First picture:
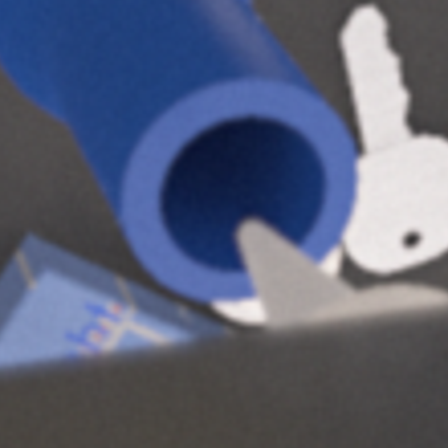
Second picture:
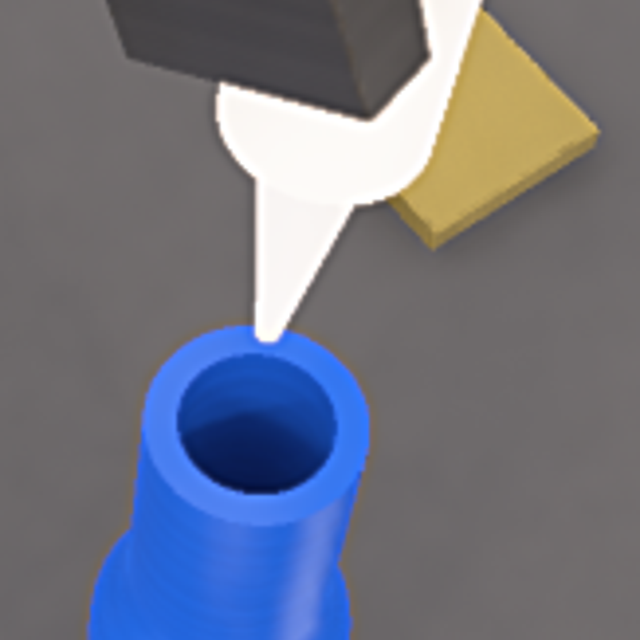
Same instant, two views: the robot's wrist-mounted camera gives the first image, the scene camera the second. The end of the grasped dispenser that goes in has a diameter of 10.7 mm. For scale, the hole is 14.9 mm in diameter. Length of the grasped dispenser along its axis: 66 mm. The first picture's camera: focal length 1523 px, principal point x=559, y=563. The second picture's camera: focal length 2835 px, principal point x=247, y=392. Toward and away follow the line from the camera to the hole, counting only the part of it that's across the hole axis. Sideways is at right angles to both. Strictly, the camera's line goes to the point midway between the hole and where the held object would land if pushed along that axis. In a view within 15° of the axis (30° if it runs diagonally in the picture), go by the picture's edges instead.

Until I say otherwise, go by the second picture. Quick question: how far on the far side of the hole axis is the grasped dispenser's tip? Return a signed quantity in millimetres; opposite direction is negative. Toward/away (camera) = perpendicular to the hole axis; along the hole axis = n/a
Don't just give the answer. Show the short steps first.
The second picture: tip at x=267, y=332, hole at x=257, y=423
The first picture: tip at x=251, y=234, hole at x=244, y=196
Let g be the gap along the axis, d the offset away from the second picture's camera, and s the offset to the right in the second picture
s ≈ -0.6 mm
In the second picture it looks 8.2 mm out along the axis: 0.48 g + 0.88 d = 8.2
In the first picture it looks 2.7 mm out along the axis: 0.53 g - 0.83 d - 0.15 s = 2.7
Solving: g = 10.5 mm, d = 3.6 mm
Answer: 3.6

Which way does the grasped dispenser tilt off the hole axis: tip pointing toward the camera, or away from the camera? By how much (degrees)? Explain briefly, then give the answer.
Tip at x=267, y=332
30 mm back along its center line: x=325, y=118
If it were straight, that would be at x=301, y=143
The difference has a component of 30.5 px away from the camera
At about 10.24 px/mm, that's 30.5 / 10.24 = 3.0 mm
Its rear end leans asin(3.0 / 30) = 6° that way, so its tip points toward the camera
Answer: toward, 6°

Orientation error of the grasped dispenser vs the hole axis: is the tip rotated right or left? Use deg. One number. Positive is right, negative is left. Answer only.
-3
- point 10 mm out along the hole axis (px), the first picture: x=282, y=253
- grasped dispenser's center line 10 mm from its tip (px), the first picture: x=289, y=285
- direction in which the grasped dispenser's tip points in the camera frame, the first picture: [-0.43, -0.54, 0.72]
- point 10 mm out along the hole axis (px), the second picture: x=266, y=370
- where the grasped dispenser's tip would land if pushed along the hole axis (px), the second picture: x=257, y=389
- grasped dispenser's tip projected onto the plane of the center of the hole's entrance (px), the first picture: x=213, y=173
